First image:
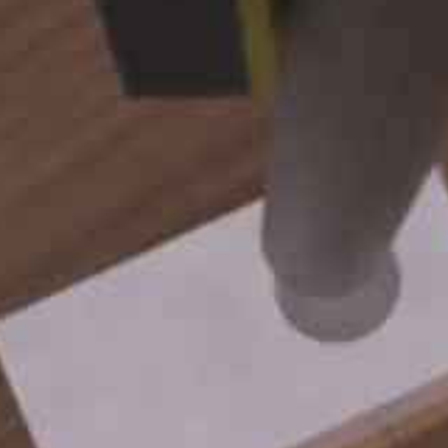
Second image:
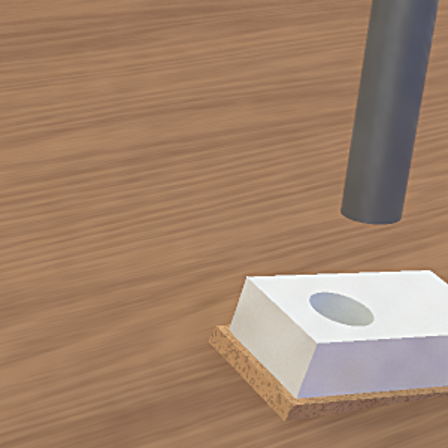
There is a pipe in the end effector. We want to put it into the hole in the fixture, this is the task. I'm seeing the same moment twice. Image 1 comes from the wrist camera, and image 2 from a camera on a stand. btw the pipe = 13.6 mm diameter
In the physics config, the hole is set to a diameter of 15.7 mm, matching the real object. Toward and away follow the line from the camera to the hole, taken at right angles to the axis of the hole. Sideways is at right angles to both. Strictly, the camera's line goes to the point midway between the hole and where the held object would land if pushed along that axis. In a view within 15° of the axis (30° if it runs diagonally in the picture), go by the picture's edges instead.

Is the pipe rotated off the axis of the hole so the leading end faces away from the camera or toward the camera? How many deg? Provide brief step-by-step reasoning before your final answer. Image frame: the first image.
Leading end at (323, 237)
50 mm back along its center line: (360, 119)
If it were straight, that would be at (250, 64)
The difference has a component of 88.3 px toward the camera
At about 11.98 px/mm, that's 88.3 / 11.98 = 7.4 mm
Its rear end leans asin(7.4 / 50) = 9° that way, so its leading end points away from the camera
Answer: Away, 9°

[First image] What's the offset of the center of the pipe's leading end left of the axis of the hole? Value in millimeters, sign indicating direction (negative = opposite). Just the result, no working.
-0.5

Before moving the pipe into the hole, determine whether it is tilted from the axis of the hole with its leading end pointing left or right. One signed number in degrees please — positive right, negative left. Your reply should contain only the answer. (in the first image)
-7

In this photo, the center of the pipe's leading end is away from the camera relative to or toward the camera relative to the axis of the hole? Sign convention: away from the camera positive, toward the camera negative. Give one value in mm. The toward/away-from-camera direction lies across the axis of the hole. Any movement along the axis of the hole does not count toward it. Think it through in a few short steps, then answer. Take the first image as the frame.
The first image: leading end at (323, 237), hole at (337, 280)
The second image: leading end at (370, 214), hole at (341, 309)
Let g be the gap along the axis, d the offset away from the first image's camera, and s the offset to the right in the first image
s ≈ 0.5 mm
In the first image it looks 4.9 mm out along the axis: 0.27 g + 0.96 d = 4.9
In the second image it looks 22.5 mm out along the axis: 0.91 g - 0.3 d - 0.29 s = 22.5
Solving: g = 24.3 mm, d = -1.7 mm
Answer: -1.7
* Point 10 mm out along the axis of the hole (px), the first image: (328, 259)
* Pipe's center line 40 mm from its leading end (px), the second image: (399, 38)
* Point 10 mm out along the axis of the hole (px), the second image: (355, 272)
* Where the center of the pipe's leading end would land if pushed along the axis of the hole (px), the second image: (335, 305)
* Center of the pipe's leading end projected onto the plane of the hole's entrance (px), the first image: (346, 291)

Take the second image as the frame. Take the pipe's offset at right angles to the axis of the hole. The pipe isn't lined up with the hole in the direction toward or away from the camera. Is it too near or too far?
Too far

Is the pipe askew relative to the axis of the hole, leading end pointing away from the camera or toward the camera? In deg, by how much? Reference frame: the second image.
Toward, 1°
